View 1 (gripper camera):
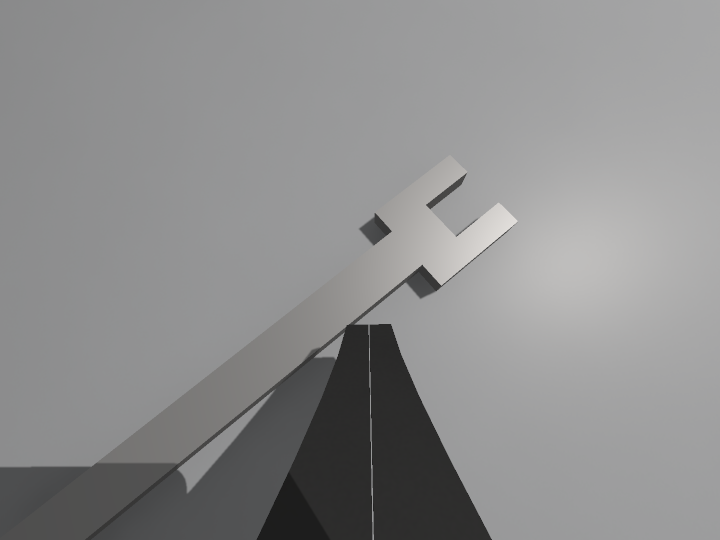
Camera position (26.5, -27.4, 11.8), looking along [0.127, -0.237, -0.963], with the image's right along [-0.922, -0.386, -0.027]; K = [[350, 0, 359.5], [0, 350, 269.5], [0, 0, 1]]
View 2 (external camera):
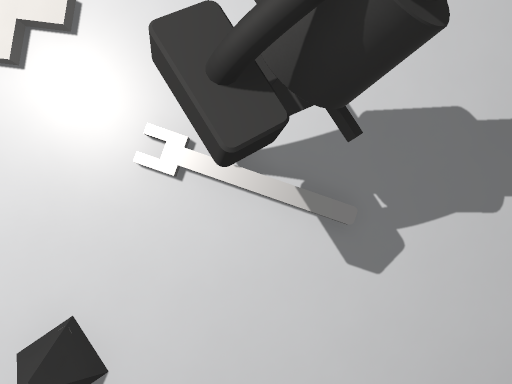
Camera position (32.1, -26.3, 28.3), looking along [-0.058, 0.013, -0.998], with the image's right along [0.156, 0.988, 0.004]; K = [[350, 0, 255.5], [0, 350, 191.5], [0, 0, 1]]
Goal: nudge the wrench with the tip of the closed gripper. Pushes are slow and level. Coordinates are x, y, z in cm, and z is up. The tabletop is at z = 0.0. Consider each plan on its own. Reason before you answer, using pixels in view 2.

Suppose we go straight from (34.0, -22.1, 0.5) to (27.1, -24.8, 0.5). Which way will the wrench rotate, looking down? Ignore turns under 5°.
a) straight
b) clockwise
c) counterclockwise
Center of mass: (237, 176)
Path: (311, 228) to (263, 147)
Looking along the push, its line passes 2.9 cm right of the center of mass.
Pushing on the right turns it counterclockwise.
Answer: c

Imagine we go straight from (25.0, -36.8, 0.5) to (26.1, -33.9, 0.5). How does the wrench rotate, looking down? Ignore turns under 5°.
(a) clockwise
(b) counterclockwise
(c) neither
Center of mass: (237, 176)
Path: (110, 145) to (149, 153)
Looking along the push, its line passes 0.4 cm left of the center of mass.
That leaves almost no lever to turn it.
Answer: c

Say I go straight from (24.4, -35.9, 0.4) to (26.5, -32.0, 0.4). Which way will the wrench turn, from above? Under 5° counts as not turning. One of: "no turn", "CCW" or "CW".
Center of mass: (237, 176)
Path: (121, 136) to (173, 154)
The line of the push goes through the center of mass.
That leaves almost no lever to turn it.
Answer: no turn

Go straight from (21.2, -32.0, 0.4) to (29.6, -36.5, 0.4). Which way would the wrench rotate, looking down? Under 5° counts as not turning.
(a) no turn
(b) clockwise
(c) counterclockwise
Center of mass: (237, 176)
Path: (164, 90) to (123, 201)
Looking along the push, its line passes 7.9 cm right of the center of mass.
Pushing on the right turns it counterclockwise.
Answer: c

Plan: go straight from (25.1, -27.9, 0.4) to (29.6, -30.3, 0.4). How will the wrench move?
Center of mass: (237, 176)
Path: (221, 129) to (200, 189)
Looking along the push, its line passes 2.5 cm right of the center of mass.
Pushing on the right turns it counterclockwise.
Answer: It slides, and turns counterclockwise by about 20° (seen from above).

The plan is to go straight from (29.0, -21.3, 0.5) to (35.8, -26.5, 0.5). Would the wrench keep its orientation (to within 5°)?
Center of mass: (237, 176)
Path: (310, 164) to (259, 259)
Looking along the push, its line passes 4.7 cm left of the center of mass.
Pushing on the left turns it clockwise.
Answer: No.

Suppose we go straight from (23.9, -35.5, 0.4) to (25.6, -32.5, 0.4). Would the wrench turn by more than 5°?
Center of mass: (237, 176)
Path: (125, 129) to (166, 144)
Looking along the push, its line passes 0.4 cm left of the center of mass.
That leaves almost no lever to turn it.
Answer: No
